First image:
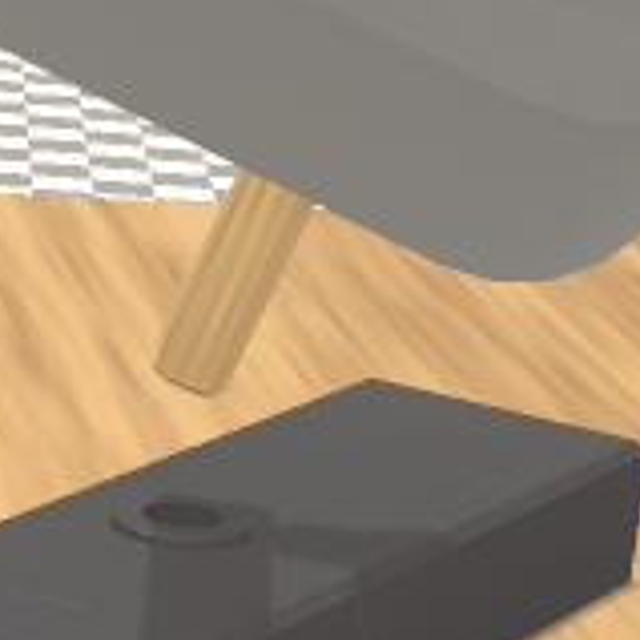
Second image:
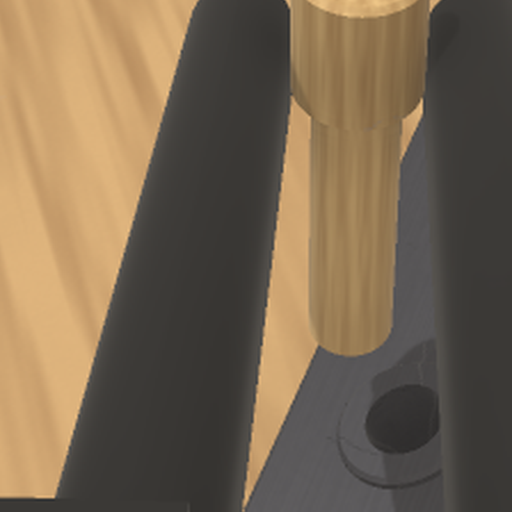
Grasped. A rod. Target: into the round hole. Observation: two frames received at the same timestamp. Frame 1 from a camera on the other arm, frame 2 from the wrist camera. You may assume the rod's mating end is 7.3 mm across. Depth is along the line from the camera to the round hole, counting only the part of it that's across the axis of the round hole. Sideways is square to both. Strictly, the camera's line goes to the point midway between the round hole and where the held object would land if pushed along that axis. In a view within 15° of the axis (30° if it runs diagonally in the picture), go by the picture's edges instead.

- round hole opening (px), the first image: [182, 515]
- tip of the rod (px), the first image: [184, 378]
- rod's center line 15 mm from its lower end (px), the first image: [258, 227]
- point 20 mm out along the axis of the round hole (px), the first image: [206, 294]
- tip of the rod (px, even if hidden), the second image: [349, 326]
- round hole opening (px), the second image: [404, 418]
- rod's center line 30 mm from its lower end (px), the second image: [357, 76]
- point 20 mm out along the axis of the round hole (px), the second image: [334, 273]
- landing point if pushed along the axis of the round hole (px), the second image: [390, 411]
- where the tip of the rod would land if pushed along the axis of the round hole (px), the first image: [170, 509]

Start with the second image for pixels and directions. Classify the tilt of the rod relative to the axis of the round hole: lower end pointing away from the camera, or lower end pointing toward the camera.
away

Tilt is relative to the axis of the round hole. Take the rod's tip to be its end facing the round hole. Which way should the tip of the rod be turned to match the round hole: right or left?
Right

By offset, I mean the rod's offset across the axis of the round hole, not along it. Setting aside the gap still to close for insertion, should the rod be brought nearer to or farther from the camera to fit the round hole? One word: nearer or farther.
nearer

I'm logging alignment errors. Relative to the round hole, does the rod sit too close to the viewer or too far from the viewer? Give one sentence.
It sits too far from the viewer.

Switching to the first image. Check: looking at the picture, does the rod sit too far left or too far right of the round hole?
Too far left

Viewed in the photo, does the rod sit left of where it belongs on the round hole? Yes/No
Yes
